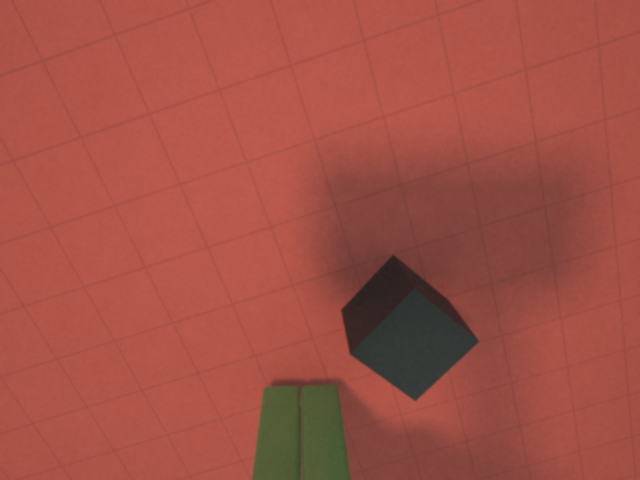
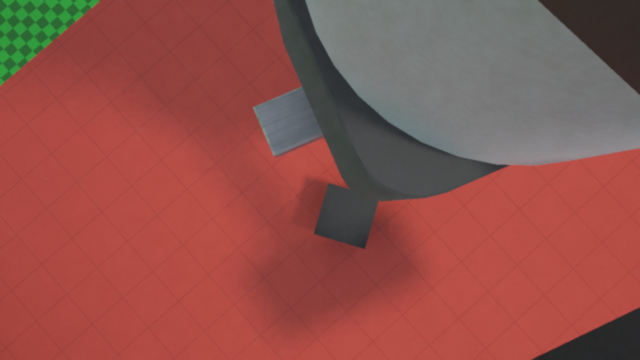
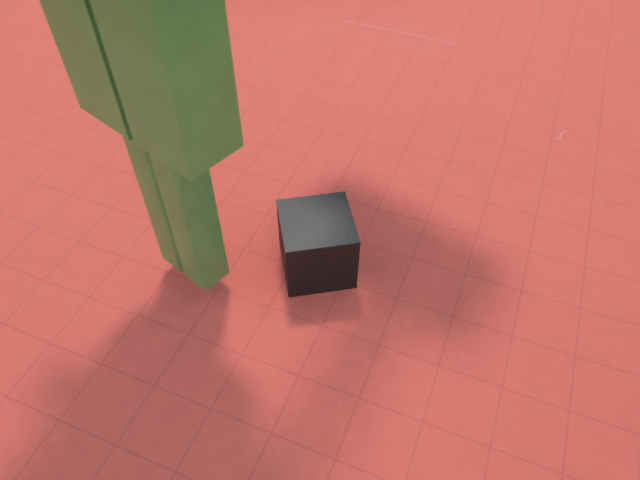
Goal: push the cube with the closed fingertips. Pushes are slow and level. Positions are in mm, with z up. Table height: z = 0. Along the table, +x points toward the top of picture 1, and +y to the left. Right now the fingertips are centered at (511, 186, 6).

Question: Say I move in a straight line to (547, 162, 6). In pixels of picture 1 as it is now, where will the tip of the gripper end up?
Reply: (383, 296)

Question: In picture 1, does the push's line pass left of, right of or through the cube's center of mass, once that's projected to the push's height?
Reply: Left of it

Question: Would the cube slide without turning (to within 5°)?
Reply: No

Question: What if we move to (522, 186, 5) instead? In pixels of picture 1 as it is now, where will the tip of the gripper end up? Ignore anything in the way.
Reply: (300, 367)

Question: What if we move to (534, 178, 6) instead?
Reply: (328, 335)
